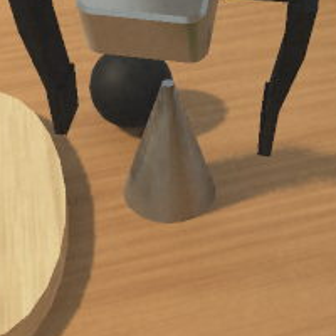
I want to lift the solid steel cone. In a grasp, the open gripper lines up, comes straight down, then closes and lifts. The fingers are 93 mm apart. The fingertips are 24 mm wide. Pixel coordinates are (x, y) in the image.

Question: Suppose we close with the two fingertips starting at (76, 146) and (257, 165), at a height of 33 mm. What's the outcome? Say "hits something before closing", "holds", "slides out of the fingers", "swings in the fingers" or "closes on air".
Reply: holds
